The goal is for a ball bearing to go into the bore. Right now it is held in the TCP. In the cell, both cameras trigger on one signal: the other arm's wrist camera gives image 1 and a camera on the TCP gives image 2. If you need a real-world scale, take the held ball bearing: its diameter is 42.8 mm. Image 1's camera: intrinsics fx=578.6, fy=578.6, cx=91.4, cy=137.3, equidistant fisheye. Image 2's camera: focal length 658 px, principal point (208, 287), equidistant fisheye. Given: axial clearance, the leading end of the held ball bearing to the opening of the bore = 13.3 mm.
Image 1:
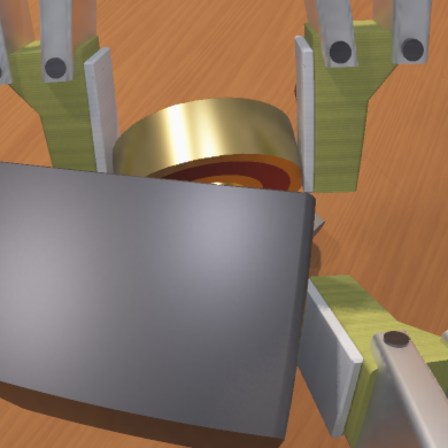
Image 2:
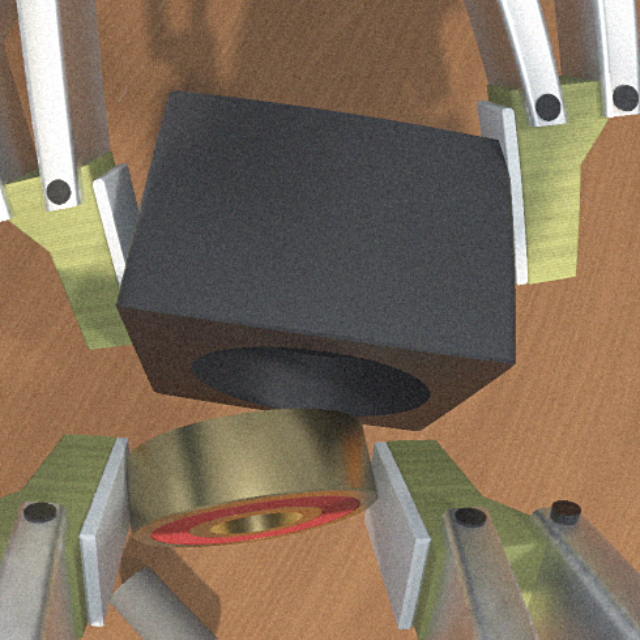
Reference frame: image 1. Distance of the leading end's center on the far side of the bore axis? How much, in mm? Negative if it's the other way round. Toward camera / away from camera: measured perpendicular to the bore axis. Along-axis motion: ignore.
0
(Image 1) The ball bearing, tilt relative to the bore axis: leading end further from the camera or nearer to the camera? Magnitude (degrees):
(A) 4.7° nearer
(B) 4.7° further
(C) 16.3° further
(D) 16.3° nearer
B
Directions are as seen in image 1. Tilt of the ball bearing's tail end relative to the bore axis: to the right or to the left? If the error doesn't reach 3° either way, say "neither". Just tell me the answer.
Left
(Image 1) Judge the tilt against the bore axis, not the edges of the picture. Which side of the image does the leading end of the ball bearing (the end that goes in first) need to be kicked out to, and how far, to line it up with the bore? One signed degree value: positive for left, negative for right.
18.5°
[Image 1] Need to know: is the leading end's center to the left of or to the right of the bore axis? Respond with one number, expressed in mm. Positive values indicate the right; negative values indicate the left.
+10
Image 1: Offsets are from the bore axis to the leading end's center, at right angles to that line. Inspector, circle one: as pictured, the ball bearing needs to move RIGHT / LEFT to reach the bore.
Left
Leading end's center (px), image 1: (211, 197)
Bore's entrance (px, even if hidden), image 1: (156, 242)
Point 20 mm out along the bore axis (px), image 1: (174, 164)
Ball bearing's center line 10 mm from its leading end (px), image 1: (204, 157)
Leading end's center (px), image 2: (245, 452)
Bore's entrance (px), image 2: (310, 387)
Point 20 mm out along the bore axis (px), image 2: (294, 496)
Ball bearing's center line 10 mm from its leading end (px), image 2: (253, 506)
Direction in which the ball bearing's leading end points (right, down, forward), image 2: [-0.13, -0.85, 0.51]
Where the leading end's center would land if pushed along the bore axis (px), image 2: (256, 381)
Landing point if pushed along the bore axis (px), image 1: (201, 251)
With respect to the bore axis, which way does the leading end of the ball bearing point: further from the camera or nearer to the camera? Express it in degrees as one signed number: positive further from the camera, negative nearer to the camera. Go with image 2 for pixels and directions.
+7.5
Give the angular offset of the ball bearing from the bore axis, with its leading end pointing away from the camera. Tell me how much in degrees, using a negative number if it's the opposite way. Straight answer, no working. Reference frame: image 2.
+7.5
